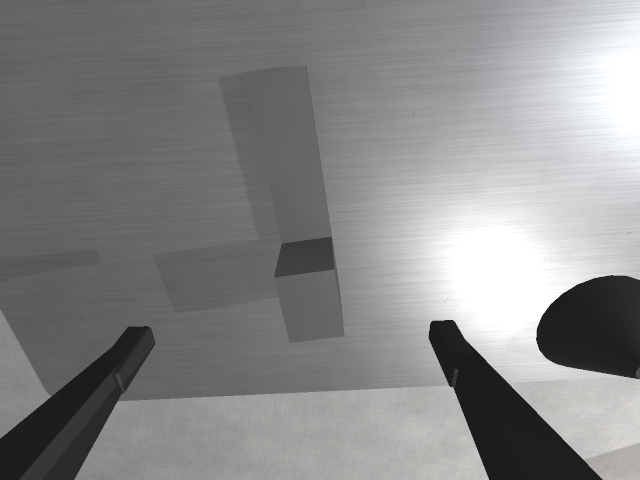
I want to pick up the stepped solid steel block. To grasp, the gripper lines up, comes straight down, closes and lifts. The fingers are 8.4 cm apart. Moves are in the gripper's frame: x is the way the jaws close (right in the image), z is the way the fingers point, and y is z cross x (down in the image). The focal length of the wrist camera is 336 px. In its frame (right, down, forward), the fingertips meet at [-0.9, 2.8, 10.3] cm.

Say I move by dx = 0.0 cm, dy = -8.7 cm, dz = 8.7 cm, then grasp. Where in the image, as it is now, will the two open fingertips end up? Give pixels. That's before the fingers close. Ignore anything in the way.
[198, 41] and [392, 36]

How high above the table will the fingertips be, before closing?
0.8 cm

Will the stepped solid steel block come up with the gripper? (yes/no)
no

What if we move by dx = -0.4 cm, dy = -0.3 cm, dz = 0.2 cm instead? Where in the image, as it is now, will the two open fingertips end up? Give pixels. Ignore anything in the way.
[141, 324] and [415, 319]

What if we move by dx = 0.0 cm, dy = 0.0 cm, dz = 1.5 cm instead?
[173, 305] and [415, 300]

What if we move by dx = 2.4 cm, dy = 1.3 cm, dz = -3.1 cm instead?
[209, 463] and [564, 456]

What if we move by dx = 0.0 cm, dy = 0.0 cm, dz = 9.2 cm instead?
[227, 223] and [379, 220]

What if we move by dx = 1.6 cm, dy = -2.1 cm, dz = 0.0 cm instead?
[192, 273] and [493, 267]

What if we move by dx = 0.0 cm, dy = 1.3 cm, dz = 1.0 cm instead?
[175, 344] and [415, 340]

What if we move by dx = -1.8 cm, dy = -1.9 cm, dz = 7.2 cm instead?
[175, 201] and [351, 197]

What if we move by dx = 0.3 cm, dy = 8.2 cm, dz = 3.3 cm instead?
[227, 421] and [396, 418]
